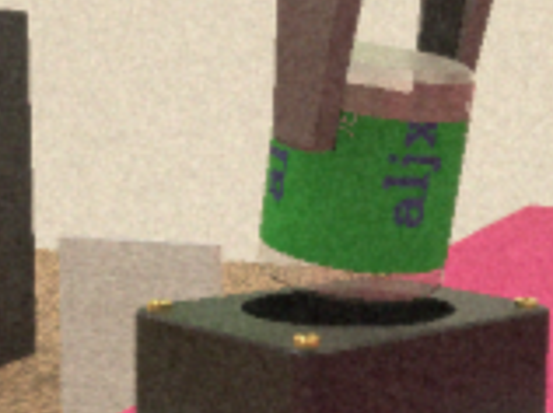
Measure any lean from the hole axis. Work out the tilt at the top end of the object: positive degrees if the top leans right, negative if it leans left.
+7°

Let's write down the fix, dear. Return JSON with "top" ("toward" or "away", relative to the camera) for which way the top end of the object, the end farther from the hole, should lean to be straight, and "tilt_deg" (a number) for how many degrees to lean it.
{"top": "away", "tilt_deg": 8}

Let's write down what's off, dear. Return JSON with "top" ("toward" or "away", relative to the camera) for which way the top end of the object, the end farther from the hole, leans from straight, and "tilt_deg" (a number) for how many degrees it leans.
{"top": "toward", "tilt_deg": 8}

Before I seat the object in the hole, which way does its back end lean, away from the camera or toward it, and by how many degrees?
Toward the camera, by 8 degrees.
